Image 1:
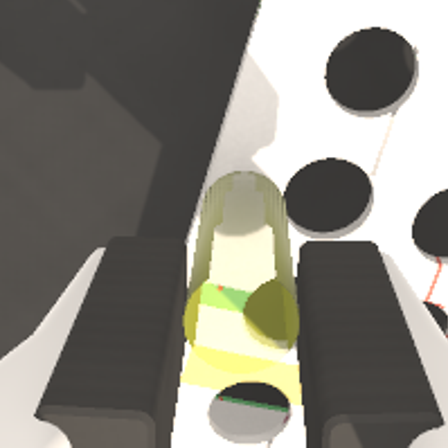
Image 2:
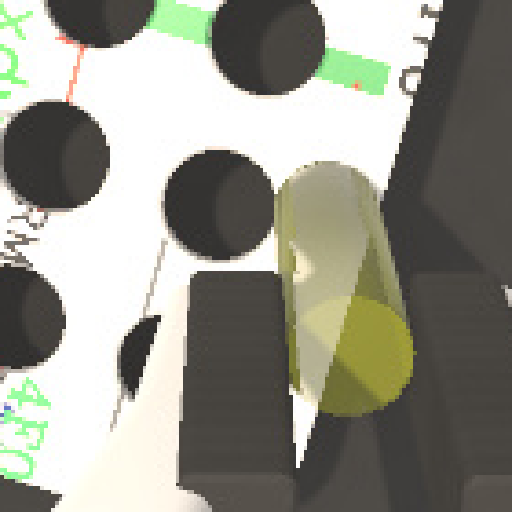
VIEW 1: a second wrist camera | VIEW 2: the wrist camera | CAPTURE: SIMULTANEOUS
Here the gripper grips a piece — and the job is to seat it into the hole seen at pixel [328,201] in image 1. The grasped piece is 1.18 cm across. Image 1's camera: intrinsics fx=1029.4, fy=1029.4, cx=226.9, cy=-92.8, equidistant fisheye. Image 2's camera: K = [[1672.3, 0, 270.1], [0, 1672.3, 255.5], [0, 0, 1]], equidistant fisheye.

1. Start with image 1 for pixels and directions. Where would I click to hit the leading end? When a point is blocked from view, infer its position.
[243, 209]
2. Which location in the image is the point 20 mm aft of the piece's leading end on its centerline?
[242, 255]
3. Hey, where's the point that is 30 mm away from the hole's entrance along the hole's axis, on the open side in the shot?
[363, 312]
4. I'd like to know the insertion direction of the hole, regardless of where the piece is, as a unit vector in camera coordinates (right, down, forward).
[-0.04, -0.17, 0.98]
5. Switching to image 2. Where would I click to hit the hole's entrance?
[218, 207]
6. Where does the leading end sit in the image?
[325, 207]
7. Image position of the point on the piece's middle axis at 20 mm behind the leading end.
[335, 271]
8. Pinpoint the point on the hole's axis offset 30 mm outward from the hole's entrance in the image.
[195, 255]
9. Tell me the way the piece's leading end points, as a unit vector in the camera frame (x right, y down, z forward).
[-0.02, -0.35, 0.94]
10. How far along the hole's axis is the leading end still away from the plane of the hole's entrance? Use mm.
1.1 mm
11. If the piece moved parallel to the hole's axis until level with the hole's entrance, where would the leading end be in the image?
[325, 206]
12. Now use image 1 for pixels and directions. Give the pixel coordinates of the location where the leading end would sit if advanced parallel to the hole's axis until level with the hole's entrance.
[243, 205]
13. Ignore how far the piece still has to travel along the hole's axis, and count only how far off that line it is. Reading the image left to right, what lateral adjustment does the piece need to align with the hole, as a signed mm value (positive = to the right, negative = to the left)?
+12.0 mm
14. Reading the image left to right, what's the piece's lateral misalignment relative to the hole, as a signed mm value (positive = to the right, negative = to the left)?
-12.0 mm
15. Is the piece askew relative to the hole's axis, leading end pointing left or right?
Right
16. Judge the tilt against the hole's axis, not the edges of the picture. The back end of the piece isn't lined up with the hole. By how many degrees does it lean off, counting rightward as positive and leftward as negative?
-1.5°
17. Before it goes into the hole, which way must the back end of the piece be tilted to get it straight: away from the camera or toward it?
The back end must be tilted 10.5° away from the camera.
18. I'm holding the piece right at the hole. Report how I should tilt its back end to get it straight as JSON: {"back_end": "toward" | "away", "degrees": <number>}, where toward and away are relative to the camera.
{"back_end": "away", "degrees": 10.5}
